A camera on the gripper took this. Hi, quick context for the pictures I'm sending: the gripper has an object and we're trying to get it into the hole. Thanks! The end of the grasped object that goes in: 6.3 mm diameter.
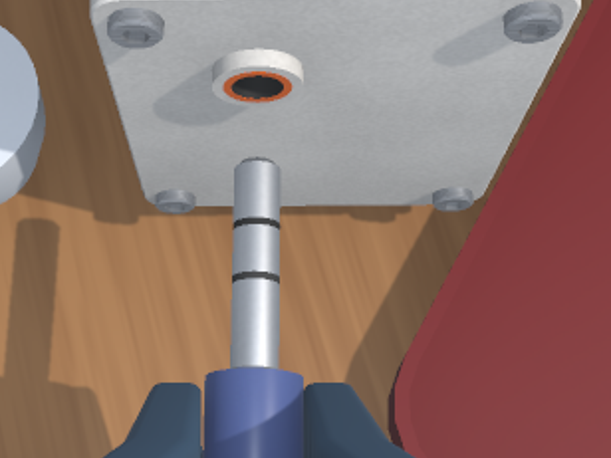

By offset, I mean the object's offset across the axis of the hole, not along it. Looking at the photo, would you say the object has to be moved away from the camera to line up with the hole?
No
